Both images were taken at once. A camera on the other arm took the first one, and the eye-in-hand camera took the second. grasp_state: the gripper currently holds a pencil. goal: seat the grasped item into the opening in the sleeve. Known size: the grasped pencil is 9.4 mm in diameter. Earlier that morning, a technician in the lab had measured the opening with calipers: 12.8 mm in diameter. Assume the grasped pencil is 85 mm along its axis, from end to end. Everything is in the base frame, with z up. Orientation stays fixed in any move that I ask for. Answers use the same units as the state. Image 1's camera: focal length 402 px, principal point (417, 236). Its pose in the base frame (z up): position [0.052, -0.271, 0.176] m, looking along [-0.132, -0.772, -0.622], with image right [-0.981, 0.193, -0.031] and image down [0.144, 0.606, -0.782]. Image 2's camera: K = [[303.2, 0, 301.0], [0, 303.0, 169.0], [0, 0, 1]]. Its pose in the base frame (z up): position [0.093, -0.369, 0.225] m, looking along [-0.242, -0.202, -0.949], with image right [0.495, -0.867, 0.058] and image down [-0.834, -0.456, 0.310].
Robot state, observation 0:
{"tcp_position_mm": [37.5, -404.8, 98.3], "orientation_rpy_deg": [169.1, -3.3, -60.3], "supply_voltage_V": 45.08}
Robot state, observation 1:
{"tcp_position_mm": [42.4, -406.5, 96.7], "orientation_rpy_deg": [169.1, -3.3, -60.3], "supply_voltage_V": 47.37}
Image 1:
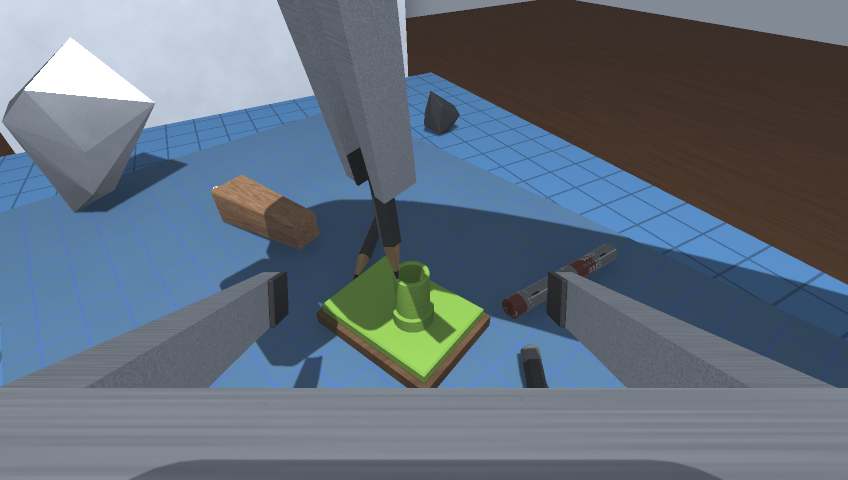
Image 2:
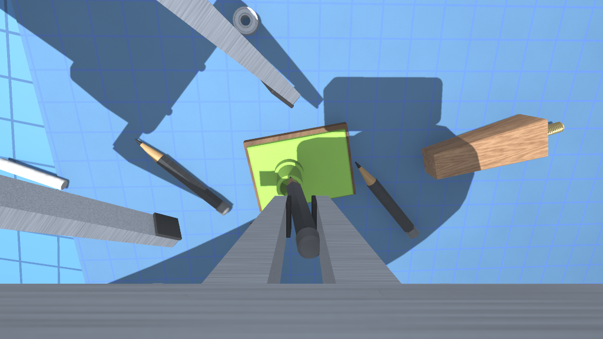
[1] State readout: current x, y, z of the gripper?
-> [42.4, -406.5, 96.7]

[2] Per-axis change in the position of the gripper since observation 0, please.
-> [4.9, -1.7, -1.6]

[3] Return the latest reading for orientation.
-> [169.1, -3.3, -60.3]
